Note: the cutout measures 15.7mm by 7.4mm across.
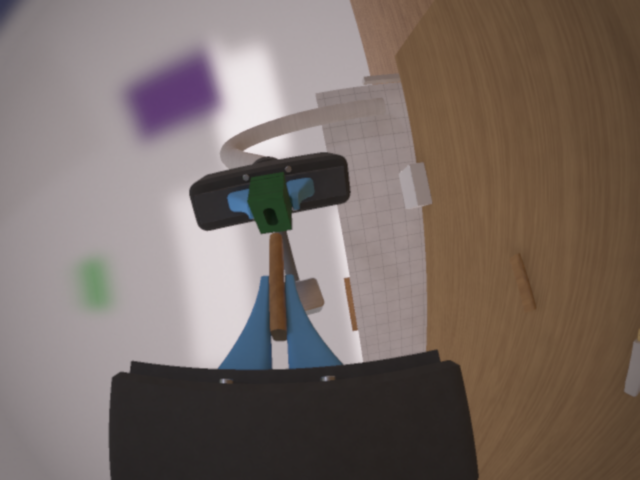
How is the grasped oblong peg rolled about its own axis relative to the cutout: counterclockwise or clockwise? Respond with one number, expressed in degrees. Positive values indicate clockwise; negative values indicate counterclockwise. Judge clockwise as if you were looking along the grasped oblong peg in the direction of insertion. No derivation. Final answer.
8

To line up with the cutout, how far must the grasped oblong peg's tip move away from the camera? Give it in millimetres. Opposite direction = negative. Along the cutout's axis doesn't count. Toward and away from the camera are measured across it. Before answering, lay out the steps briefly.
Tip at x=276, y=242, cutout at x=270, y=217
Gap along the axis ≈ 28.1 mm
Pushed straight in, it lands at x=277, y=204
Its miss has a component of 13.0 px toward the camera
Scale that way ≈ 1.2 px/mm
Offset = 13.0 / 1.2 = 10.8 mm
Answer: 10.8

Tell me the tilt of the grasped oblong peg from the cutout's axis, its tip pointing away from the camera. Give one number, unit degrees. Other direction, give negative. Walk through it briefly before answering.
If it were straight, the grasped oblong peg would be seen about 51° from end-on
It's seen about 49° from end-on
Its tail end leans 51 - 49 = 2° toward the camera, so its tip points away from the camera
Answer: 2

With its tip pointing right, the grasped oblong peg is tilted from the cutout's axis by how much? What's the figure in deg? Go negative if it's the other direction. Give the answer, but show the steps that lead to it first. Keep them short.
Tip at x=276, y=242
30 mm back along its center line: x=277, y=294
If it were straight, that would be at x=275, y=295
The difference has a component of 1.9 px right
At about 2.27 px/mm, that's 1.9 / 2.27 = 0.8 mm
Its tail end leans asin(0.8 / 30) = 2° that way, so its tip points left
Answer: -2
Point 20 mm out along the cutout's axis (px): x=269, y=242
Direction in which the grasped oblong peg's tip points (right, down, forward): [-0.12, -0.75, 0.65]
